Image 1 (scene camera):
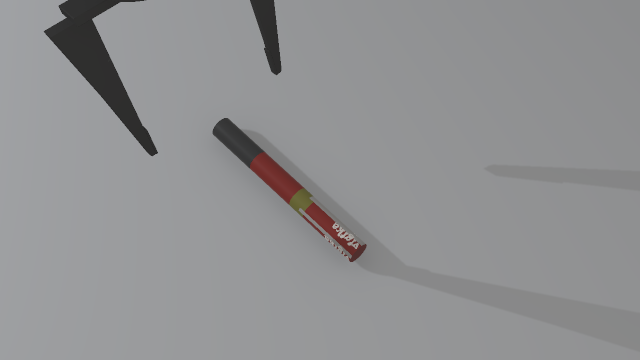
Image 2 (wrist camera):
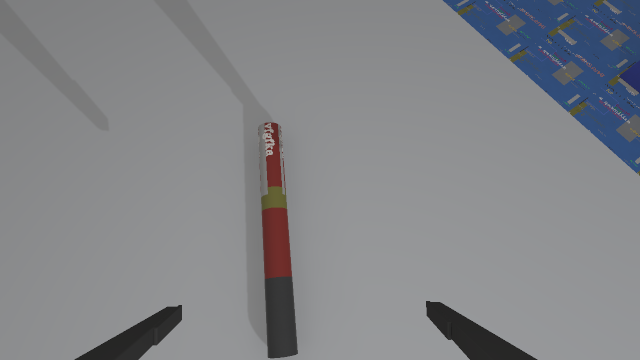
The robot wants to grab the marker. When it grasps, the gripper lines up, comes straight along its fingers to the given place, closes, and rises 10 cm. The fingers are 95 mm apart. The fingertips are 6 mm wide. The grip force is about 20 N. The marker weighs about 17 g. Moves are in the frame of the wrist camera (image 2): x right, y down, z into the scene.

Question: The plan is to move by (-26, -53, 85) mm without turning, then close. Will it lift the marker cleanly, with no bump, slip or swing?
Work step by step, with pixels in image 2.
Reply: Open fingertips: (197, 177) and (344, 176)
Their height above the table: 8 mm
Way in: clear.
The fingers overlap it by 9 mm from their tips.
Width at the pads: 15 mm
Once gripped, the pads press on it about 10° from head-on.
Weight: about 17 g
Center of mass: (275, 228)
The pads can hold that.
Answer: Yes
